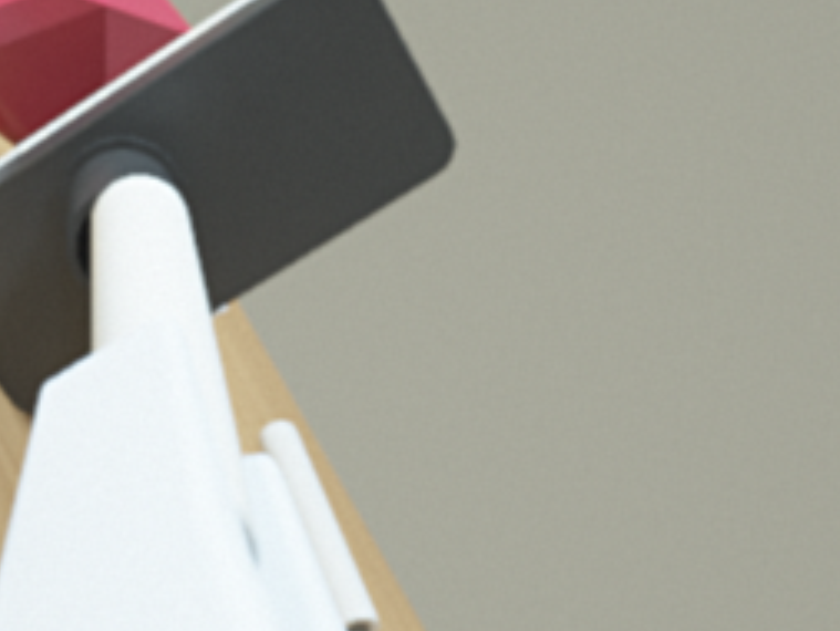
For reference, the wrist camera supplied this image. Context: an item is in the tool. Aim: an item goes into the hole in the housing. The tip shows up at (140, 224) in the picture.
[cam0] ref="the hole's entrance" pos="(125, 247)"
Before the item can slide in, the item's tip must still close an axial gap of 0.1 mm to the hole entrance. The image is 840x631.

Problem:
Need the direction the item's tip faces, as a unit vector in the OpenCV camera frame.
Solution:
[-0.07, -0.45, 0.89]
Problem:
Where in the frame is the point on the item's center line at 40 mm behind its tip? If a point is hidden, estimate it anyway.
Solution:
(148, 301)
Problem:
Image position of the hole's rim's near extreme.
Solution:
(121, 198)
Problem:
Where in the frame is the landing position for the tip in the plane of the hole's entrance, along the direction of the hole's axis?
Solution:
(140, 224)
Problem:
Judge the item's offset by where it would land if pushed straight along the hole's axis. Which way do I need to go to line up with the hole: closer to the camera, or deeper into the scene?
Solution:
Deeper into the scene.
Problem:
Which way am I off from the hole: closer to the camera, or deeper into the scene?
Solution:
Closer to the camera.
